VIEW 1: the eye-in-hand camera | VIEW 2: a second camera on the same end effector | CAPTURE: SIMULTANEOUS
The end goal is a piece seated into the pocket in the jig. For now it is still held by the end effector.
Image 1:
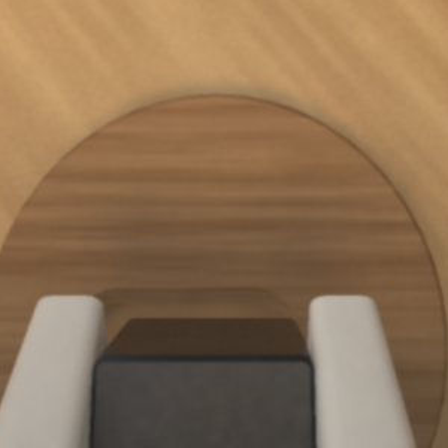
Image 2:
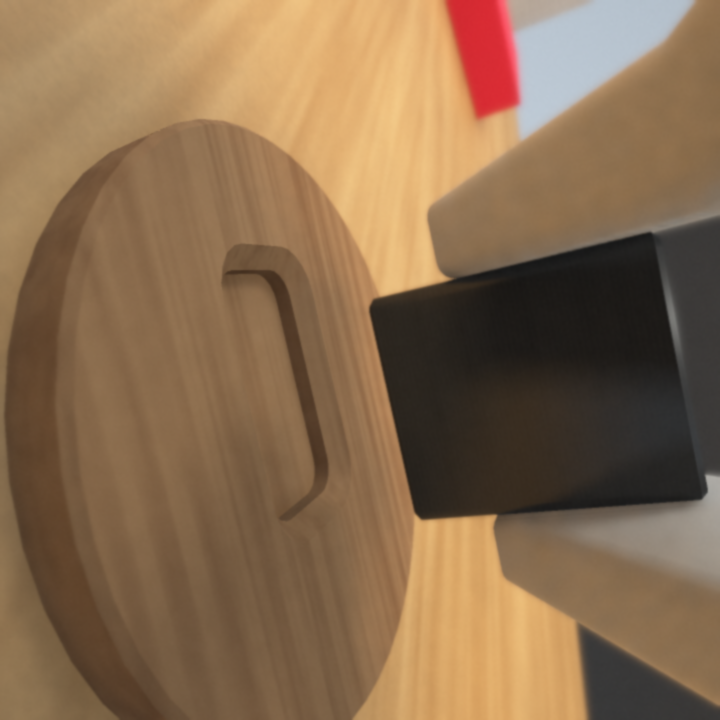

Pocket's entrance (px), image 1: (185, 360)
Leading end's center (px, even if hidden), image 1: (211, 360)
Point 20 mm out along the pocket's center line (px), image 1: (173, 399)
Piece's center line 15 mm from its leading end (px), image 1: (206, 391)
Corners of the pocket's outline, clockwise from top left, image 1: (92, 304), (279, 304), (281, 418), (87, 418)
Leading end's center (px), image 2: (405, 403)
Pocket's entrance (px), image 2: (295, 386)
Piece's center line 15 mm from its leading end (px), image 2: (571, 376)
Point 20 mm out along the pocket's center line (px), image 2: (500, 348)
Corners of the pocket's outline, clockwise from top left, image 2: (229, 265), (298, 266), (347, 481), (292, 531)
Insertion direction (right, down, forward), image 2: [-0.91, 0.18, 0.38]
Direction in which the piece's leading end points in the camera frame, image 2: [-0.91, 0.18, 0.38]
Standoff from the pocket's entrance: 10.0 mm
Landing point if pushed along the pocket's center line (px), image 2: (312, 417)
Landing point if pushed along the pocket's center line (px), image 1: (214, 344)

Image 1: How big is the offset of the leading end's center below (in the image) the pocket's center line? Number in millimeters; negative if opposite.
-1.8

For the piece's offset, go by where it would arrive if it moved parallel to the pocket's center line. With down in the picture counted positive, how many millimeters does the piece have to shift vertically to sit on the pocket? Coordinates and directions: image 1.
1.8 mm

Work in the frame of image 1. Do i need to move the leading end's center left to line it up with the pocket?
Yes

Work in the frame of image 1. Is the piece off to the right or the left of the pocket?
It's off to the right.

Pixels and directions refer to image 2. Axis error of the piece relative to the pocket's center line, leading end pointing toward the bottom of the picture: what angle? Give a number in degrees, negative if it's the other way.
0
